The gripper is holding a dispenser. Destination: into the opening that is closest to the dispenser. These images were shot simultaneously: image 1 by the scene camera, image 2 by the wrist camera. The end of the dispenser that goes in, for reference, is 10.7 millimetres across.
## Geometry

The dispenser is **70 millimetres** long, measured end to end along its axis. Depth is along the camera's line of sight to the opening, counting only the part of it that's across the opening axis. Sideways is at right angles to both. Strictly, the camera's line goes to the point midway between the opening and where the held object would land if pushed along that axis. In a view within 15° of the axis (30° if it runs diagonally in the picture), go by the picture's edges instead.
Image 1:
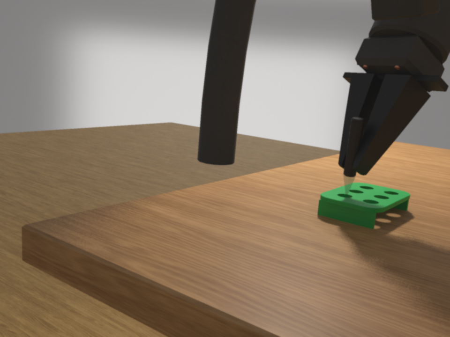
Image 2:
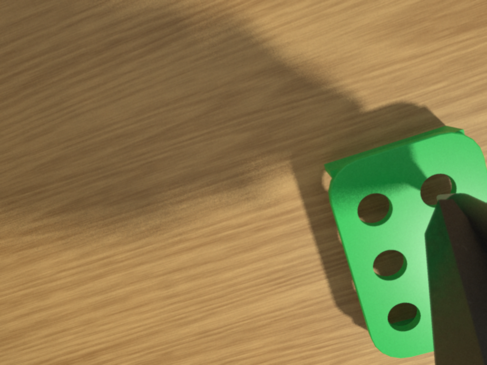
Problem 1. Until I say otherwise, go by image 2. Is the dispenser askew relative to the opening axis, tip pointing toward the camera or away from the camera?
Away
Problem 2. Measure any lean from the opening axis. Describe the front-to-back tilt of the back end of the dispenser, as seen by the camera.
Leaning toward the camera
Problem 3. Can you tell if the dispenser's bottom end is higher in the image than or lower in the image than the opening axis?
Lower
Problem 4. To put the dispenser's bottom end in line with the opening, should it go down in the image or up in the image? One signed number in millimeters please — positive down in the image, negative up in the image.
-2
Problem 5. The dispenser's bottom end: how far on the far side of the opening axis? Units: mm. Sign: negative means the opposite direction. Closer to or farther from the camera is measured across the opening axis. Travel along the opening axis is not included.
1
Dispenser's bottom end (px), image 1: (346, 194)
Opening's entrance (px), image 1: (344, 195)
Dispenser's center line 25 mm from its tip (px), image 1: (350, 167)
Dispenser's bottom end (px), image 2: (439, 197)
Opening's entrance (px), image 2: (438, 190)
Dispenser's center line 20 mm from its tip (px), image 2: (462, 210)
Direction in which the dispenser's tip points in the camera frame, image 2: [0.13, -0.17, 0.98]
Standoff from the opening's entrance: 1 mm
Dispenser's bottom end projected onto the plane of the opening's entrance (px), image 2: (437, 196)
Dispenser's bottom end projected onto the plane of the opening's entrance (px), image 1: (346, 195)
